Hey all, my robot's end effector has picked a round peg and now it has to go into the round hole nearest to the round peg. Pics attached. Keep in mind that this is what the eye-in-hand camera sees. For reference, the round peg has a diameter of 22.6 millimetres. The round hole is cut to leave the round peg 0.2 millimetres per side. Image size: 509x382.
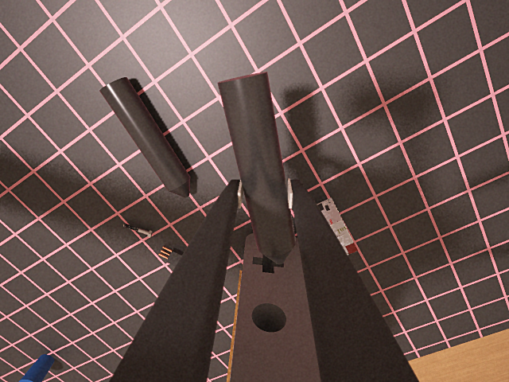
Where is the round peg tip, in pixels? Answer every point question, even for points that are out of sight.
[280, 261]
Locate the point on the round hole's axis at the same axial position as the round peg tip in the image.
[279, 262]
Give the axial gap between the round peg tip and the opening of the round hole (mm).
45 mm
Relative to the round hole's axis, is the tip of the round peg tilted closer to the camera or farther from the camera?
farther
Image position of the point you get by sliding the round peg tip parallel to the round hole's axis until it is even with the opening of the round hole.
[269, 315]
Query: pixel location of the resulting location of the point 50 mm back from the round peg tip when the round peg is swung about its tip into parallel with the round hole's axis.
[294, 185]
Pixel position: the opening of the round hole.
[269, 316]
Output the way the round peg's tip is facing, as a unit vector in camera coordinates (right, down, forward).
[0.20, 0.89, 0.41]
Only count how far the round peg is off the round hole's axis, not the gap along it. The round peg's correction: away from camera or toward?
Toward the camera.
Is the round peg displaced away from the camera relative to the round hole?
Yes
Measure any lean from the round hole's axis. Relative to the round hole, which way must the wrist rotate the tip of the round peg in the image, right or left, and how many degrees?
Left, 17 degrees
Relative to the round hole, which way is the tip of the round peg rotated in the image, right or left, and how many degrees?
Right, 17 degrees
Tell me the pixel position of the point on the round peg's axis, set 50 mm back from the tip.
[264, 186]
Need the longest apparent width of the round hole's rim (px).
35 px
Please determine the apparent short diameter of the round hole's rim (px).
28 px
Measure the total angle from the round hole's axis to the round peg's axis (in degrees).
18°
